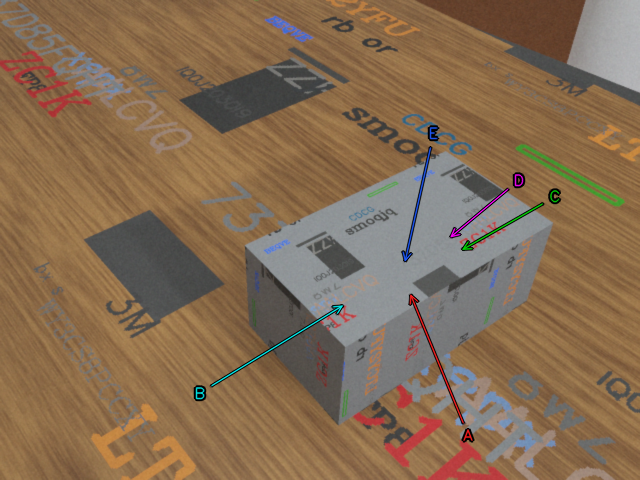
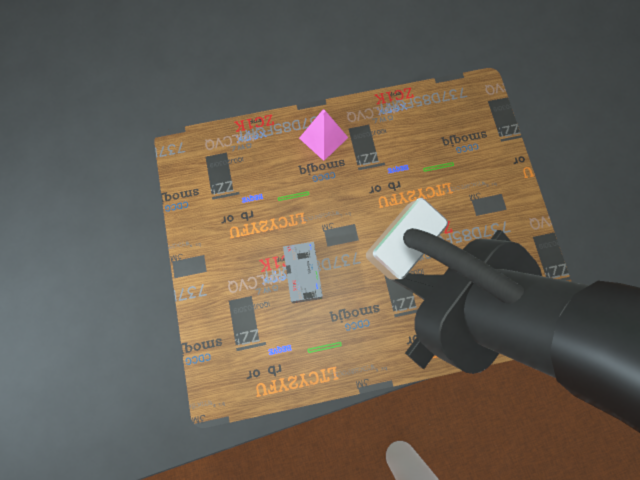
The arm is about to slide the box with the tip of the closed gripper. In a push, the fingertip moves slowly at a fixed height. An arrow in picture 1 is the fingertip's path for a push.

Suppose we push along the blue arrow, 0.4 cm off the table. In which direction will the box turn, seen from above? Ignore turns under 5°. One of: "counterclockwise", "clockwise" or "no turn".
clockwise
